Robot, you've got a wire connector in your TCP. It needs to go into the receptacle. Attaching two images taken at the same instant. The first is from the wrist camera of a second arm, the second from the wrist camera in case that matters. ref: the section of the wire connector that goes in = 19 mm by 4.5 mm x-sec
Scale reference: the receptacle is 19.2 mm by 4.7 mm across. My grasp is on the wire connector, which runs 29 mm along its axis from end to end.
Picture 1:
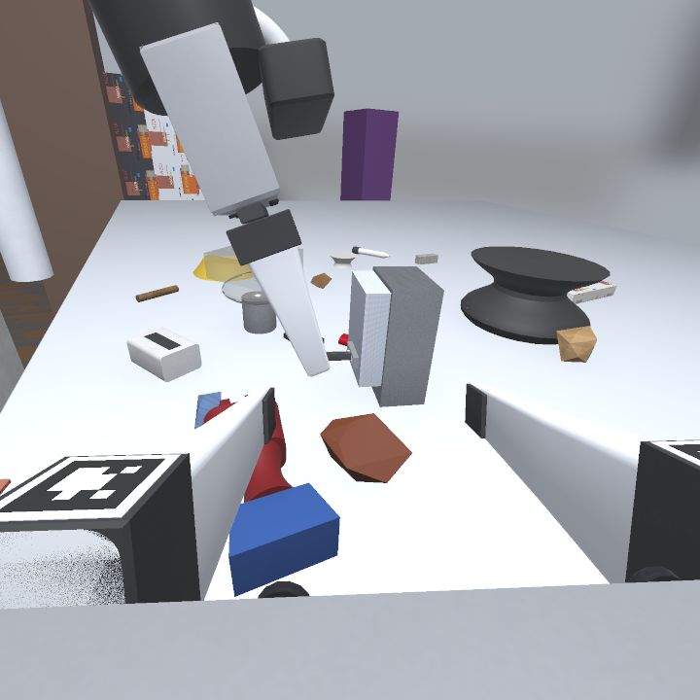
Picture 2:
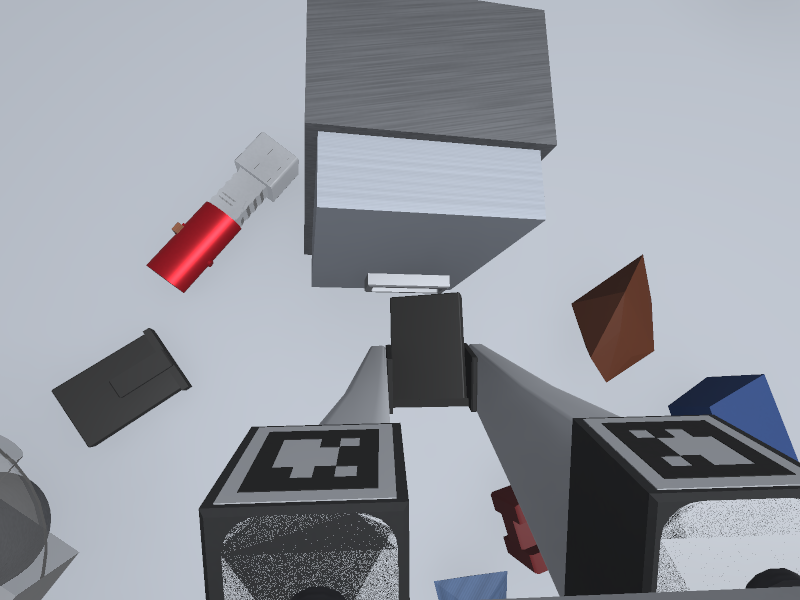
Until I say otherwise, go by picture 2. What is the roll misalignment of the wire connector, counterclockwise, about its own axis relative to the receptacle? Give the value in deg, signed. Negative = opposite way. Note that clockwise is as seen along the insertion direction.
25.7
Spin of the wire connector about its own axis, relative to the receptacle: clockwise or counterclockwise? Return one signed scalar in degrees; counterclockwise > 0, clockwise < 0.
25.7
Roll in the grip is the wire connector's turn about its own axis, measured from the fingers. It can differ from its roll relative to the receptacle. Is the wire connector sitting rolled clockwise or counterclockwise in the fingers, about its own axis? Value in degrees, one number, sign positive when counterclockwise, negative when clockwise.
16.6
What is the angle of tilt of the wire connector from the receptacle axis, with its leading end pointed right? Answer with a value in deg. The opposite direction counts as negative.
-0.1
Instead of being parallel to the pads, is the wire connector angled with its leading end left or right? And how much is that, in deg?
0.0°
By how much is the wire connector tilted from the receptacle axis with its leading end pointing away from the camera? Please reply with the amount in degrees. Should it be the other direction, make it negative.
0.3
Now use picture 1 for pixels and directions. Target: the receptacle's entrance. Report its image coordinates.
(349, 354)
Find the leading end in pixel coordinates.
(348, 355)
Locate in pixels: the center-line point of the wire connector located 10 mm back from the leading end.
(332, 356)
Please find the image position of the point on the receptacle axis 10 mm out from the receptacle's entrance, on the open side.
(334, 355)
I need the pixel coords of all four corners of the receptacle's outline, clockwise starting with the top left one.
(347, 344), (352, 358), (352, 365), (347, 350)
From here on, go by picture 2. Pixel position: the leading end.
(425, 296)
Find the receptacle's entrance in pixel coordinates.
(406, 290)
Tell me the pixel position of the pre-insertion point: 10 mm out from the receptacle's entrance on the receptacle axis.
(407, 326)
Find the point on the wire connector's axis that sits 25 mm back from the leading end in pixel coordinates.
(428, 390)
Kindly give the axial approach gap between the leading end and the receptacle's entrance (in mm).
2.0 mm
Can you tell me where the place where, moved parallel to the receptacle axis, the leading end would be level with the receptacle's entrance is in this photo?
(425, 288)
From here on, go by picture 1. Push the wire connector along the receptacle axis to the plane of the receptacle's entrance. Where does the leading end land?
(351, 355)
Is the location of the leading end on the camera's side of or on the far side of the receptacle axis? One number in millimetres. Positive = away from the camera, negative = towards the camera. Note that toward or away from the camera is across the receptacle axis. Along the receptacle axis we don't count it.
-5.1
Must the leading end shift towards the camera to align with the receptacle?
no
